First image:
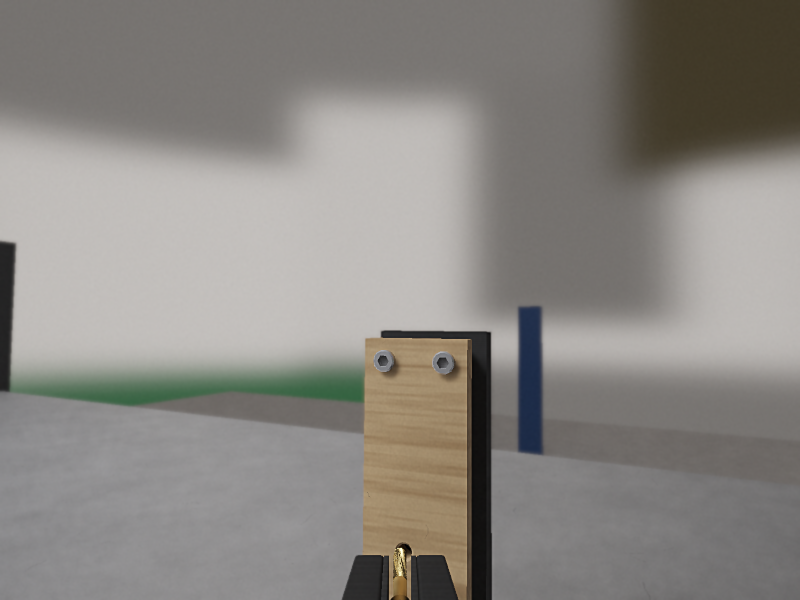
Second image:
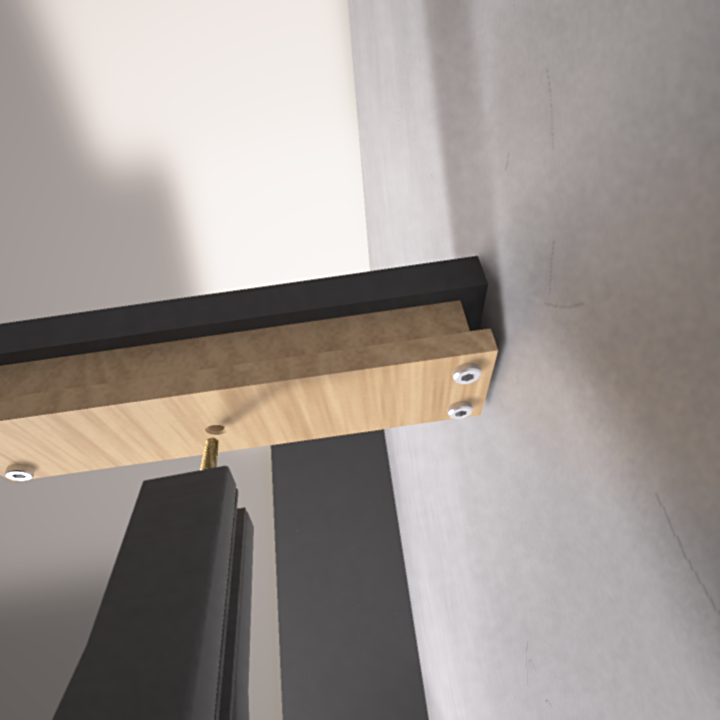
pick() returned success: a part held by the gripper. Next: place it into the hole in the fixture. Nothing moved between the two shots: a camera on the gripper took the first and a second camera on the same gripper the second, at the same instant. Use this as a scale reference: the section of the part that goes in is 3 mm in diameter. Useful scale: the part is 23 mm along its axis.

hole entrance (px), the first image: (404, 552)
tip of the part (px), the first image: (399, 553)
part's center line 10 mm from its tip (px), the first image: (399, 576)
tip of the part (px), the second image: (212, 442)
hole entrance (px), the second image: (216, 429)
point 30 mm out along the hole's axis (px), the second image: (207, 581)
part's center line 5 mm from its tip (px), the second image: (209, 459)
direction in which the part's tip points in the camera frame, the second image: [-0.13, -0.58, 0.81]
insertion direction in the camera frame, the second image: [-0.11, -0.82, 0.56]
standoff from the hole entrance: 3 mm
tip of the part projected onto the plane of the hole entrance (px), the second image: (213, 430)
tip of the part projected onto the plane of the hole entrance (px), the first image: (403, 549)

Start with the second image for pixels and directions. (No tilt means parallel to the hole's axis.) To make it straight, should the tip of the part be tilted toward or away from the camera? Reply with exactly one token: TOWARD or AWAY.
TOWARD

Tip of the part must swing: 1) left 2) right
1

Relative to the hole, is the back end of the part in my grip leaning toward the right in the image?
No

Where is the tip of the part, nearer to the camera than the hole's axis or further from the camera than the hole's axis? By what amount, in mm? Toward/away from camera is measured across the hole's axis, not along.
0 mm

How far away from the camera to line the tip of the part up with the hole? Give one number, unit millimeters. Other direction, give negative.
0

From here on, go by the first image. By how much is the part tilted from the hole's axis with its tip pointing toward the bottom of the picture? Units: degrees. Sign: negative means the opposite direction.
-3
